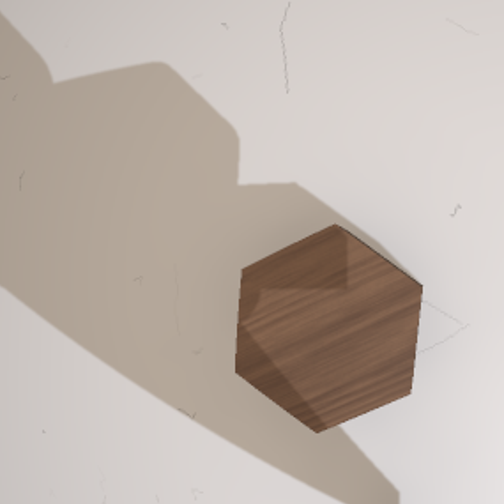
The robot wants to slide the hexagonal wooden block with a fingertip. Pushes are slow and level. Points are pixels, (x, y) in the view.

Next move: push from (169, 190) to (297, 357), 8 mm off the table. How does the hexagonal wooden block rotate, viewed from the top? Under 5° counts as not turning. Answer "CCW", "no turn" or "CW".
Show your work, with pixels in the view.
In the view, it goes mostly down.
The center of mass is at (330, 327).
The push's line passes left of the center of mass.
Pushing down, left of the center of mass, turns it counterclockwise.
Answer: CCW
